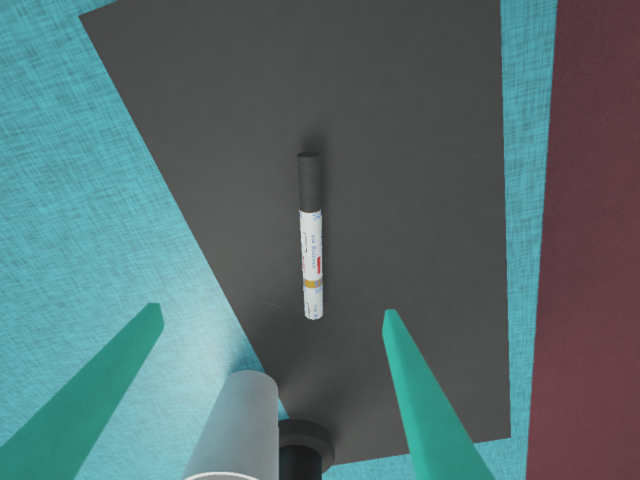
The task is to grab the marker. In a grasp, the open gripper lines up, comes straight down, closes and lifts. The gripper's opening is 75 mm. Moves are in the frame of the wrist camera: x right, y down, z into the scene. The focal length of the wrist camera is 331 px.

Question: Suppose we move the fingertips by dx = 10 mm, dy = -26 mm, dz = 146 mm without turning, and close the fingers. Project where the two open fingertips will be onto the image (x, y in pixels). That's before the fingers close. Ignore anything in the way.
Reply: (264, 238) and (360, 241)

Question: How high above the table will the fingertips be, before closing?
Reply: 8 mm

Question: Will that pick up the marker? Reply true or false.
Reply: true

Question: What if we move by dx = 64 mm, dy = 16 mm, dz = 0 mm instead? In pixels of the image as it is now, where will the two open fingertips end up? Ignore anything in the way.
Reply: (352, 361) and (571, 366)

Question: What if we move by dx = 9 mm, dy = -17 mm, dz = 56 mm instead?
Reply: (232, 255) and (380, 259)

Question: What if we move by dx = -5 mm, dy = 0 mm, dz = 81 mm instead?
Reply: (220, 283) and (349, 286)

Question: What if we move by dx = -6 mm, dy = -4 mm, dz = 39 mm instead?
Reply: (190, 285) and (354, 290)
